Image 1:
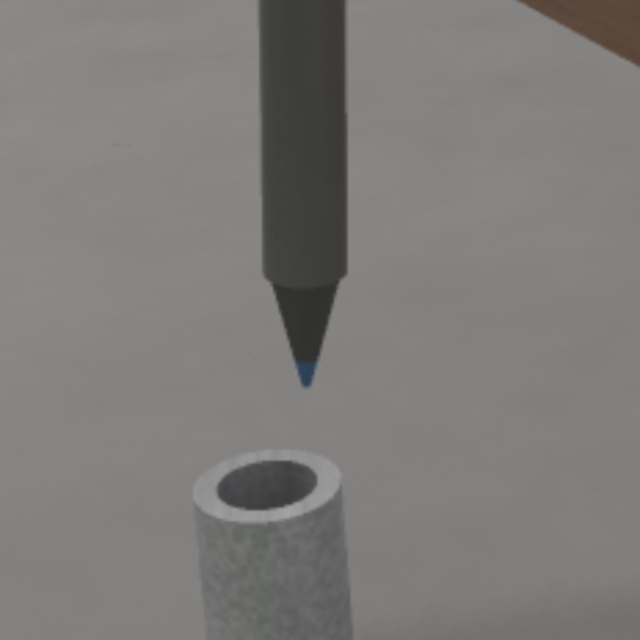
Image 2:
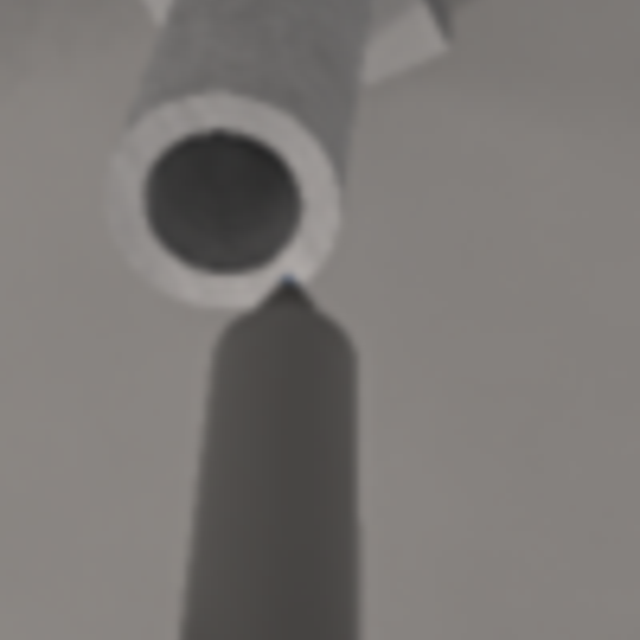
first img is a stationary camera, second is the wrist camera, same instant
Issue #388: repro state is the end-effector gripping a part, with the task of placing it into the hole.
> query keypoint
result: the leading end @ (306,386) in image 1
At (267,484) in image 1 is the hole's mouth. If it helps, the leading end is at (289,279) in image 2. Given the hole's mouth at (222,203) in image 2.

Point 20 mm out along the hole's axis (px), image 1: (255,344)
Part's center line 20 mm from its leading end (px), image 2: (283,395)
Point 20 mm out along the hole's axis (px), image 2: (195,308)
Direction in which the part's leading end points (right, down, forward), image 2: [-0.08, -0.45, 0.89]
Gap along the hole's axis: 14.8 mm
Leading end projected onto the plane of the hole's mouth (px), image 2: (303,203)
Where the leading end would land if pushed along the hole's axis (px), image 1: (314,490)

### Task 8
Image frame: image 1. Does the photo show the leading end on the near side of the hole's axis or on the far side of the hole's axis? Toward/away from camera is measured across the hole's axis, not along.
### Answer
Near side

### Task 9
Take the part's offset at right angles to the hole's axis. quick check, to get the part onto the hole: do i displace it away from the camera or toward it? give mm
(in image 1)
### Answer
away from the camera, 2.9 mm

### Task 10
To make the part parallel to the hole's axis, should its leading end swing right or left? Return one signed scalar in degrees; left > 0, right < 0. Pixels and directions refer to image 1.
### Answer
-3

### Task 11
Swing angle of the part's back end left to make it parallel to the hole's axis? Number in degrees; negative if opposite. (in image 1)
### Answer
3

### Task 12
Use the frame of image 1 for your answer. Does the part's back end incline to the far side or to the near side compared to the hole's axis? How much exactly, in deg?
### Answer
1° to the near side

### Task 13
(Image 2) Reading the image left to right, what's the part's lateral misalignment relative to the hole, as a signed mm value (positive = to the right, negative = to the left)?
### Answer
+6.6 mm

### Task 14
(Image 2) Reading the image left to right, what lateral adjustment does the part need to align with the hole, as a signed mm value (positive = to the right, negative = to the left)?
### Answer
-6.6 mm
